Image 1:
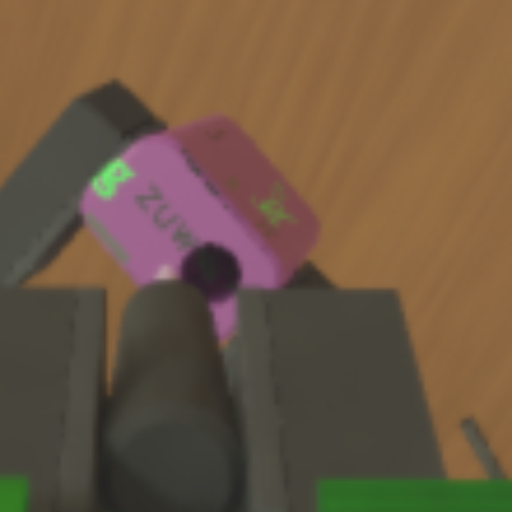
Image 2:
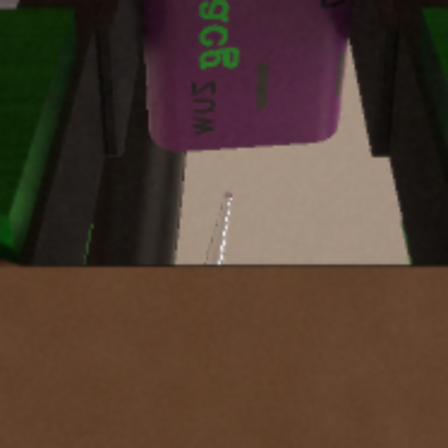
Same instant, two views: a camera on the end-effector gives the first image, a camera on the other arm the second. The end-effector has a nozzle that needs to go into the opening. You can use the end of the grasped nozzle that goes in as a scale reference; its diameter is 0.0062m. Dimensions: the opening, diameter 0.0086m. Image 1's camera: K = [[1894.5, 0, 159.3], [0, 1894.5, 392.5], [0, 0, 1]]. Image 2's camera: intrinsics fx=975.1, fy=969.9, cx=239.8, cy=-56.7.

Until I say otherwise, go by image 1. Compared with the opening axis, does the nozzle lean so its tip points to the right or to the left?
Left
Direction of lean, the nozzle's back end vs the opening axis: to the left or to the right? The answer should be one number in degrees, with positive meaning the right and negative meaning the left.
10
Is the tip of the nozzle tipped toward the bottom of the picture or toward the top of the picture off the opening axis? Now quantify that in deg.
Down, 2 degrees
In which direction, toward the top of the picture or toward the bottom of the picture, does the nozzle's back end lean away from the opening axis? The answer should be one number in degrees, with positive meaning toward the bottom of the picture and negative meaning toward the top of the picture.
-2
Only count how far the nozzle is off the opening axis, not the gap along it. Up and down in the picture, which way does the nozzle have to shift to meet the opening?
Down
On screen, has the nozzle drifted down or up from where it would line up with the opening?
Up
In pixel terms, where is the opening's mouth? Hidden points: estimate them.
[210, 274]
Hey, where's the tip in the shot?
[166, 269]
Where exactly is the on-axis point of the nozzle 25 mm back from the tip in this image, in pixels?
[166, 291]
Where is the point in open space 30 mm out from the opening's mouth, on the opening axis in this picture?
[174, 306]
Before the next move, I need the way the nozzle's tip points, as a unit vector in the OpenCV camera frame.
[0.00, -0.16, 0.99]
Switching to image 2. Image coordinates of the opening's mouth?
[202, 110]
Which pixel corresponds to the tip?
[228, 195]
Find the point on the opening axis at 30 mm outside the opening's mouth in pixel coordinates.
[203, 236]
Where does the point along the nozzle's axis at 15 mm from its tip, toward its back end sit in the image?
[218, 241]
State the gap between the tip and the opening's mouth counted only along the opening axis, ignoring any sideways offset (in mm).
20.0 mm
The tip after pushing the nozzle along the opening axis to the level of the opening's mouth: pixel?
[229, 108]
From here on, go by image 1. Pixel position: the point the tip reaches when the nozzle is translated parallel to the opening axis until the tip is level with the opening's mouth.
[190, 250]
